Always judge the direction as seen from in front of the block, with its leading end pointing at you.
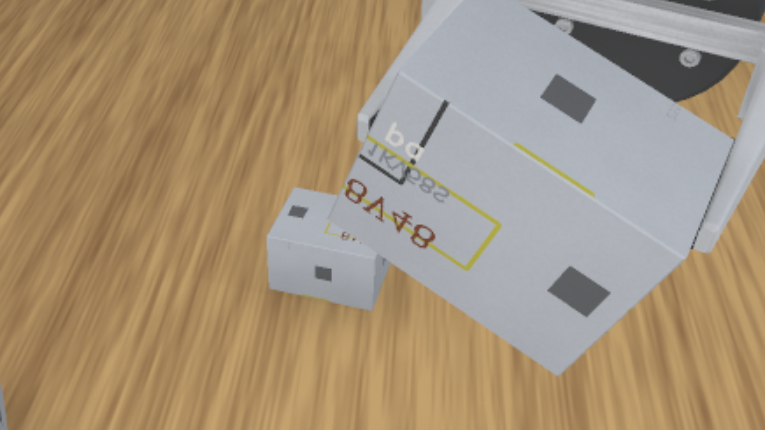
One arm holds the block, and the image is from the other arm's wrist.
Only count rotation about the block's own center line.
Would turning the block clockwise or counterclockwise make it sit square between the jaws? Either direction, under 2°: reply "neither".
counterclockwise
